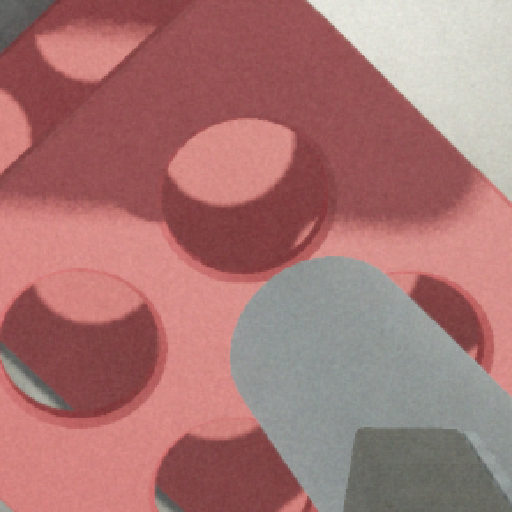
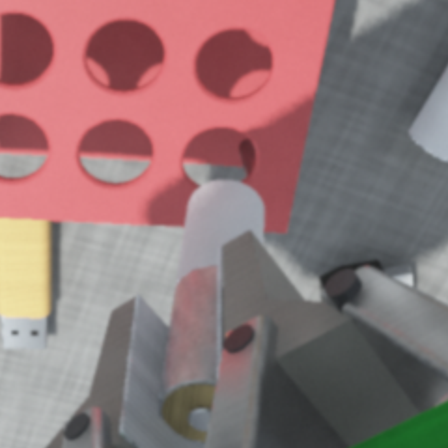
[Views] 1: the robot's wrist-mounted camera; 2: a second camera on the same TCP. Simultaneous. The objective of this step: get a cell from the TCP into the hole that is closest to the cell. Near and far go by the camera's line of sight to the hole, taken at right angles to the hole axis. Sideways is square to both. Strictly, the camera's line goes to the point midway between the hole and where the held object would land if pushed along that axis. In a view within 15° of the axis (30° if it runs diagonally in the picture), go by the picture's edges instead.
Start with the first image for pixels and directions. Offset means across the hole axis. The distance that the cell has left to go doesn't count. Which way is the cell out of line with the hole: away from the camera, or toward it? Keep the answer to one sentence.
It is out of line away from the camera.
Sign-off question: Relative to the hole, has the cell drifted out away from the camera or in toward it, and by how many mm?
Out away from the camera, 1.2 mm
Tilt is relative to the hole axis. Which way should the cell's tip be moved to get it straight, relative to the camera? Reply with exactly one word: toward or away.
away
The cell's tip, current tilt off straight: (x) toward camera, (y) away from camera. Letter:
x
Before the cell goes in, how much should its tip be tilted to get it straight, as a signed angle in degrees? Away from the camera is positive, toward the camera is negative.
+6.7°
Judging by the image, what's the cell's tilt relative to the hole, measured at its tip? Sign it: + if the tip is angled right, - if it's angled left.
-8.6°
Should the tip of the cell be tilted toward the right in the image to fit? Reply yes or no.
yes
